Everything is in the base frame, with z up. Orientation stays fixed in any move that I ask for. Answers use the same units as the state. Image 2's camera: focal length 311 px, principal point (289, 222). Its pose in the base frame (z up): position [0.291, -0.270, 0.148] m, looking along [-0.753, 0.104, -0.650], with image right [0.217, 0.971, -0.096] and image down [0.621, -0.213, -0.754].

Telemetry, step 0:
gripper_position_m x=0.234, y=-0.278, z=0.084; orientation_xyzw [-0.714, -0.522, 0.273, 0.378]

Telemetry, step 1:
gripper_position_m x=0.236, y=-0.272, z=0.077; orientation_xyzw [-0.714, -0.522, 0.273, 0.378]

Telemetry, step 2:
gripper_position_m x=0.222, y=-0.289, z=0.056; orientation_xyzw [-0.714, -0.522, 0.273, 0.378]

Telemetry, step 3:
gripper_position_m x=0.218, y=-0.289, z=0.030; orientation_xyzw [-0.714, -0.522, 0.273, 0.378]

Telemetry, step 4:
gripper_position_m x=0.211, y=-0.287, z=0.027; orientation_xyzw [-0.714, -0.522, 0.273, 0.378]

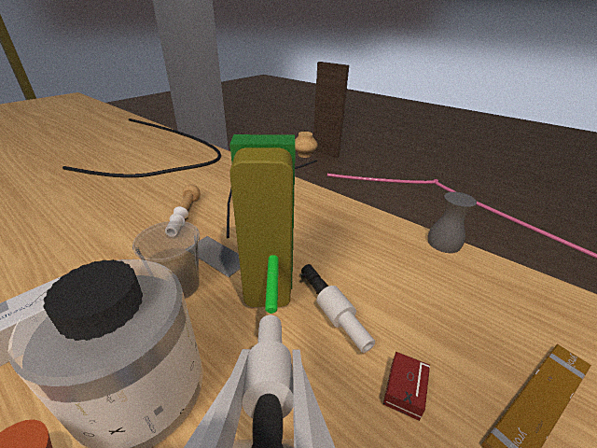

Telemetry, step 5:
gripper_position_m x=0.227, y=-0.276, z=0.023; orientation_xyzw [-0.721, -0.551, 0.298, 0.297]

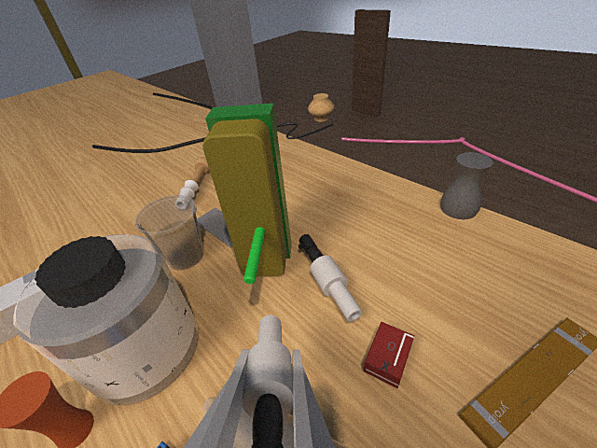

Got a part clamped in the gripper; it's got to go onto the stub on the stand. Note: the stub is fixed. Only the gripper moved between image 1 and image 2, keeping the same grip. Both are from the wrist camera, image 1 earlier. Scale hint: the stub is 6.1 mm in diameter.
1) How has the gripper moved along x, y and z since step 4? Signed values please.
x=0.016, y=0.011, z=-0.004

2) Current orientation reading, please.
[-0.721, -0.551, 0.298, 0.297]
